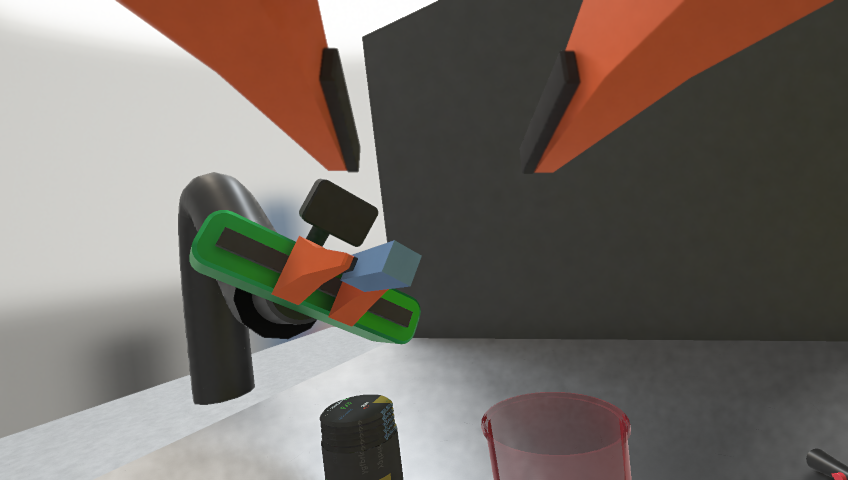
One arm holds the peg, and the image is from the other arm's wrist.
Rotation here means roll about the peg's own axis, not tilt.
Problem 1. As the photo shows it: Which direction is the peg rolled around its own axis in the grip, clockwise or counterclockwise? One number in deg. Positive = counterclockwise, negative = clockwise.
-1

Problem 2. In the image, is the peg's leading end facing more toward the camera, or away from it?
toward

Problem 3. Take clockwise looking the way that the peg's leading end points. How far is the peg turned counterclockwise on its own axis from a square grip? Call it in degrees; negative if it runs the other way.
1
